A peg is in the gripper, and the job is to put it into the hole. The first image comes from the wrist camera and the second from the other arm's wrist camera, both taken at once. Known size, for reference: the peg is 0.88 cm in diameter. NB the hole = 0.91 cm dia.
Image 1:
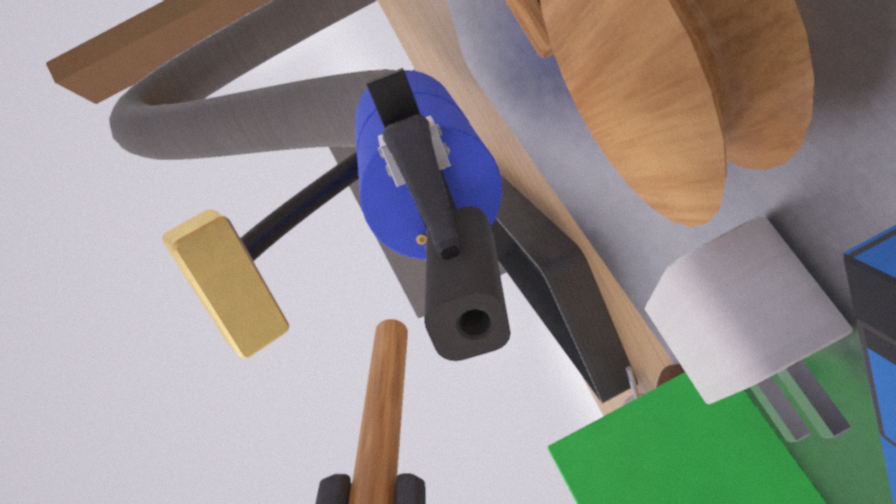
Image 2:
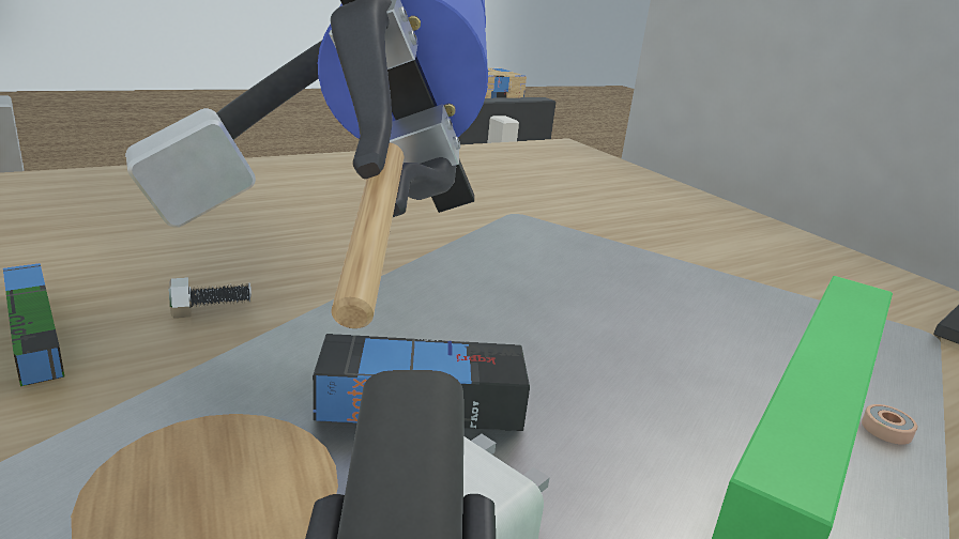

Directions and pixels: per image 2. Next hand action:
Move the peg 1.55 cm right and 1.73 cm to the far side. Then slide it straight in.
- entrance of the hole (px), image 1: x=475, y=324
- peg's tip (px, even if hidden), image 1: x=391, y=329
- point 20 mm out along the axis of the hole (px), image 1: x=479, y=369
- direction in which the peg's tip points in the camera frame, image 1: [0.00, -0.48, 0.88]
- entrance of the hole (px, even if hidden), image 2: x=412, y=415
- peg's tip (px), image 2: x=351, y=316
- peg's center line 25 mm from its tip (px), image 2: x=367, y=246
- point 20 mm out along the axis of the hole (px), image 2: x=418, y=350
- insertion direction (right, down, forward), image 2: [0.01, 0.59, -0.81]
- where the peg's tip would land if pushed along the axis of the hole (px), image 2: x=344, y=347
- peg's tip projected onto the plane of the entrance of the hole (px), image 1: x=393, y=310
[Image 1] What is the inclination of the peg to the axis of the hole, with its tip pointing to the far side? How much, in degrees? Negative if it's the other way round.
-1
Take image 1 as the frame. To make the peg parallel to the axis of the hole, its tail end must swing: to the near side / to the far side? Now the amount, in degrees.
near side, 1 deg
